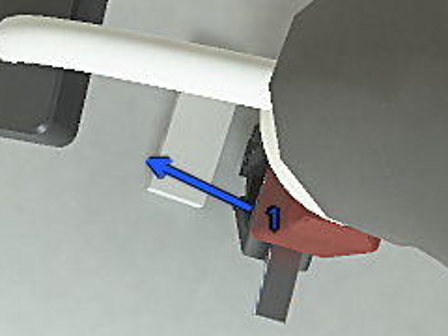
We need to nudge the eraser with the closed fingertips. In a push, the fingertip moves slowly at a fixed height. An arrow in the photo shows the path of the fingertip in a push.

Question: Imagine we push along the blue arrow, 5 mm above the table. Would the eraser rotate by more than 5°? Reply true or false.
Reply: true

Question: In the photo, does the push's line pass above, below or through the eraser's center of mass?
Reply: Below it

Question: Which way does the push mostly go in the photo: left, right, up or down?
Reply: left

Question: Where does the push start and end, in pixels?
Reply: From (249, 207) to (151, 161)
